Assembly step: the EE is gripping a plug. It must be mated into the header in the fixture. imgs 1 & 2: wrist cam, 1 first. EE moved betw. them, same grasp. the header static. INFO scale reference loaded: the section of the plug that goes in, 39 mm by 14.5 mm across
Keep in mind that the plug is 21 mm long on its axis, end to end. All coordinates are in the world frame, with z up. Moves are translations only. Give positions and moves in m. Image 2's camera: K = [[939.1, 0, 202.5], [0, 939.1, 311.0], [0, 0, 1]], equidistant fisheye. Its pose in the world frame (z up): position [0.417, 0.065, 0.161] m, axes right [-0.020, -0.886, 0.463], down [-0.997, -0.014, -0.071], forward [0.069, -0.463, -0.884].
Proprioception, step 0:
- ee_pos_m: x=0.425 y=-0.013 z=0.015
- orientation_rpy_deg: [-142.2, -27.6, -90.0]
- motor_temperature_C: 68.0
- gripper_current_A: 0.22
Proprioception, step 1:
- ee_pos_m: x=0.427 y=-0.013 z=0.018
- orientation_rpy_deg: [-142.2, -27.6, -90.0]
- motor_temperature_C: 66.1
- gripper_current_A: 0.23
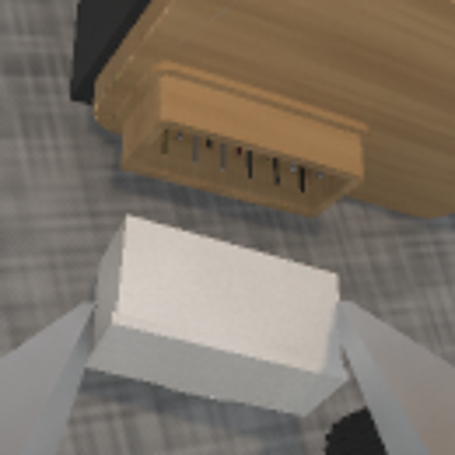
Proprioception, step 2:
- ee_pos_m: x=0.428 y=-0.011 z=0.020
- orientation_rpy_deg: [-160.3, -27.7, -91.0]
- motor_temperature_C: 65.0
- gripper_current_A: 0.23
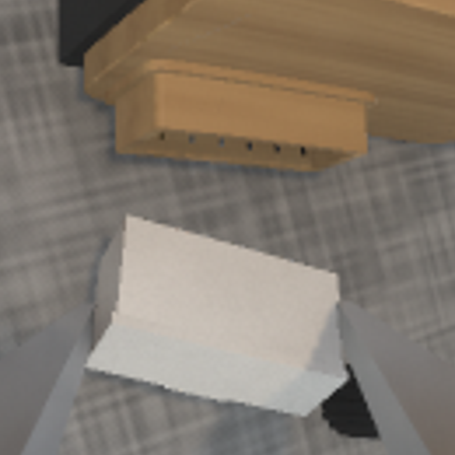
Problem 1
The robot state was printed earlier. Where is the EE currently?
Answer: x=0.428 y=-0.011 z=0.020

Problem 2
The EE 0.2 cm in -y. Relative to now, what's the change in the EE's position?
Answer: x=0.000 y=-0.002 z=0.000
